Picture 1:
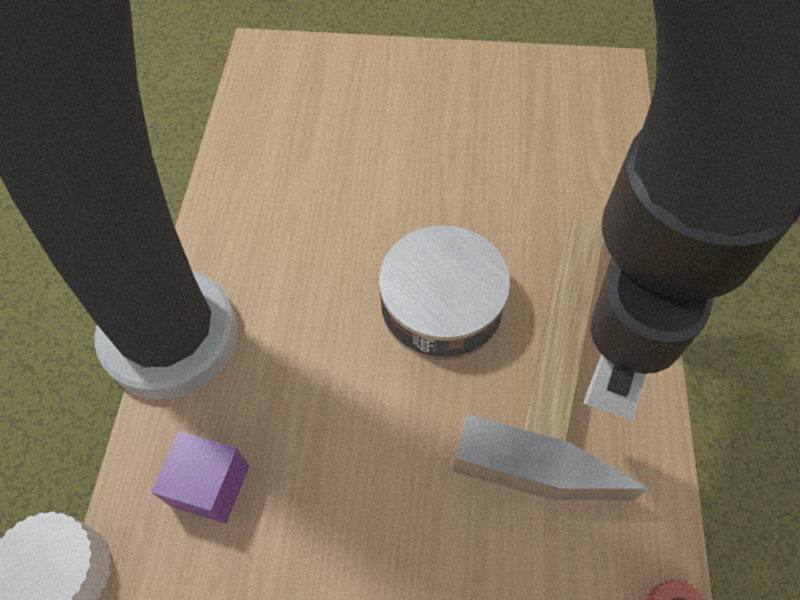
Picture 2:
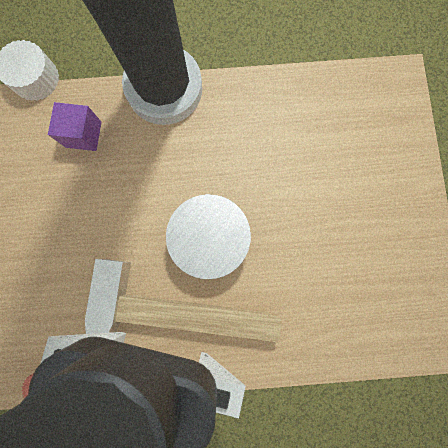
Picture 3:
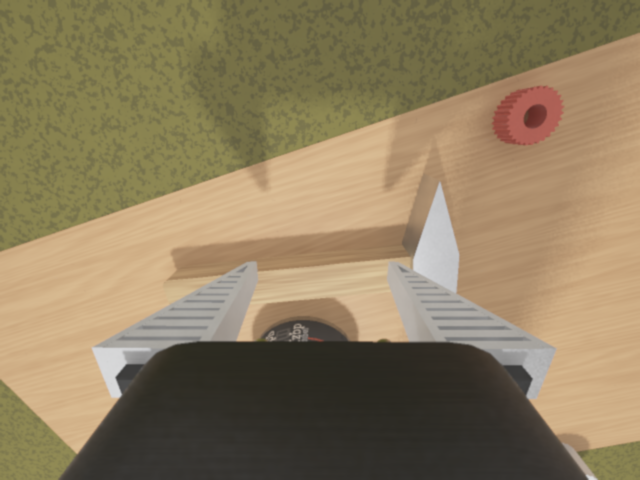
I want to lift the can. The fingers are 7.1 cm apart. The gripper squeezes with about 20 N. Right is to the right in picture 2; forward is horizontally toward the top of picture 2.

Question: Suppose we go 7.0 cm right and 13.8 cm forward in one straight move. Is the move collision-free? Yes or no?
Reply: Yes
